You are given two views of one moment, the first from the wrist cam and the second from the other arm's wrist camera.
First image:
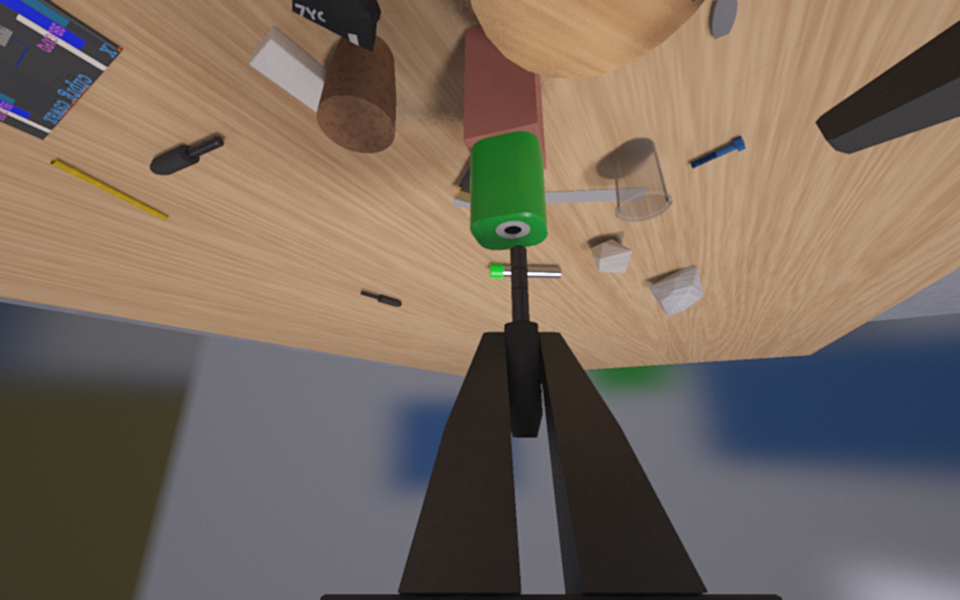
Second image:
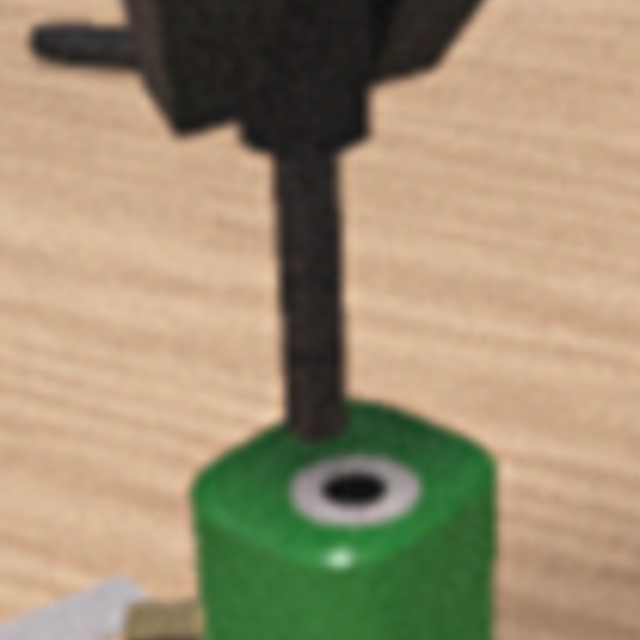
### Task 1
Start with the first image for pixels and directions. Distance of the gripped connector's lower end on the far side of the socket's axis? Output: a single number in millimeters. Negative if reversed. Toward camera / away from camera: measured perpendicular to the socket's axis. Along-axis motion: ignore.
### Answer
3.5
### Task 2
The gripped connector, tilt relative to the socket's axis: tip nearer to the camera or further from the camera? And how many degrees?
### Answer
0°
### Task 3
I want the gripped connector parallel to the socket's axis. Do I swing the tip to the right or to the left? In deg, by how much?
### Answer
0°
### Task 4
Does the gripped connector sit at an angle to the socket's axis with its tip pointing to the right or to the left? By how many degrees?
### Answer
0°
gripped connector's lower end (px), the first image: (518,247)
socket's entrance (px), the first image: (512,230)
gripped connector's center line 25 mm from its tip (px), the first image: (520,311)
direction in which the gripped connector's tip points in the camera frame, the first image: [0.00, -0.95, 0.32]
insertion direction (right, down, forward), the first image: [0.00, -0.95, 0.32]
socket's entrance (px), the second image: (354,490)
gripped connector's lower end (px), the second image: (317,432)
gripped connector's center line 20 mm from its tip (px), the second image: (309,239)
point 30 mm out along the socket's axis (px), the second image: (346,199)
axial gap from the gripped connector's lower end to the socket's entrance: 5.6 mm
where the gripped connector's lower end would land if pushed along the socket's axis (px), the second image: (319,482)
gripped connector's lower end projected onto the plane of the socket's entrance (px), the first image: (517,234)
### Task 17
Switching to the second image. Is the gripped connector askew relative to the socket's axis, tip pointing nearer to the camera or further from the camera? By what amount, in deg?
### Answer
0°
